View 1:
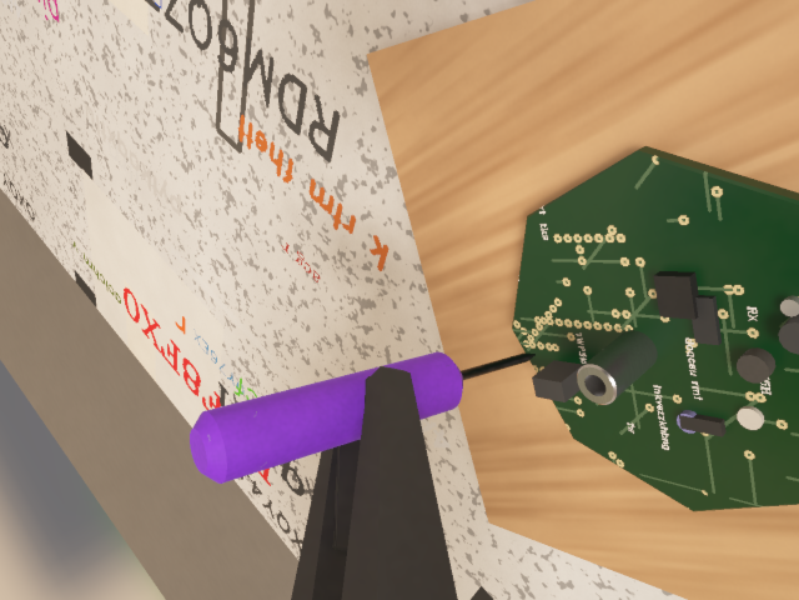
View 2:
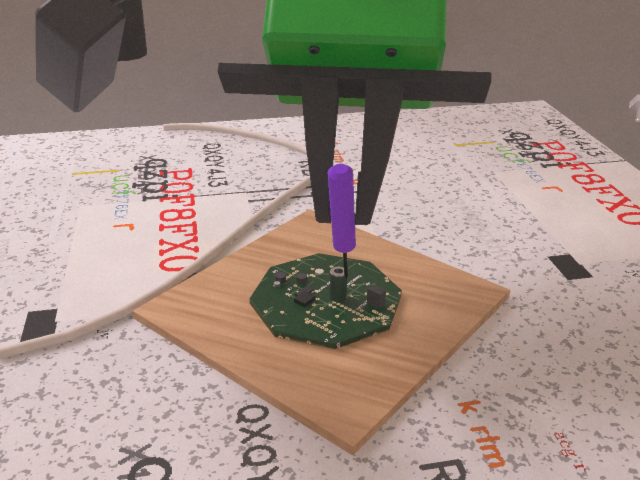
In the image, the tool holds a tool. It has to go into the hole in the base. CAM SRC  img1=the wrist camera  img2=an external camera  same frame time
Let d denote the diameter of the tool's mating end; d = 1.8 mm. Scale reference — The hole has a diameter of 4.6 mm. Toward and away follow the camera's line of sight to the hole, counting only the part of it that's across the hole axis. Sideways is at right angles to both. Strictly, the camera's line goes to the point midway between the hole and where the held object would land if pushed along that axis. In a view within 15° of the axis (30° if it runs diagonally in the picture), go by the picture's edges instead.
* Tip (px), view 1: x=535, y=354
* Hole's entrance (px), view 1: x=595, y=385
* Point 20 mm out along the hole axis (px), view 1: x=533, y=438
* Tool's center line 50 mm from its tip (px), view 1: x=310, y=419
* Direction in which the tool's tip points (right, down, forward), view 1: [0.80, -0.15, 0.57]
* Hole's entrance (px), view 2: x=338, y=271
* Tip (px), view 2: x=346, y=278
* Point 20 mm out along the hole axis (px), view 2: x=339, y=236
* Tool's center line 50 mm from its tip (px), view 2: x=342, y=201
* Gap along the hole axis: 3 mm
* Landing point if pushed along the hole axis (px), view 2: x=346, y=284
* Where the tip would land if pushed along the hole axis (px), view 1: x=545, y=347
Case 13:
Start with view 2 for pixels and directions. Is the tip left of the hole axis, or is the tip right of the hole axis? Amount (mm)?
Right, 4 mm
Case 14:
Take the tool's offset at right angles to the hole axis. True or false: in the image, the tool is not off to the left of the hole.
True
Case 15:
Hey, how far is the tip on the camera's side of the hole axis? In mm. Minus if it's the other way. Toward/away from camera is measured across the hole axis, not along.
12
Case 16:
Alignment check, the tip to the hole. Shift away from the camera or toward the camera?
Away
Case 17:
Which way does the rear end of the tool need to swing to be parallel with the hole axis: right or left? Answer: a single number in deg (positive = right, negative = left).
3
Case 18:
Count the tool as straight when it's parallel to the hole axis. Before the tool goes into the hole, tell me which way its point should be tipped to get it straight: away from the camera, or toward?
Toward
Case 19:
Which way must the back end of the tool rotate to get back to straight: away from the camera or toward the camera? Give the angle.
Away from the camera, 14°
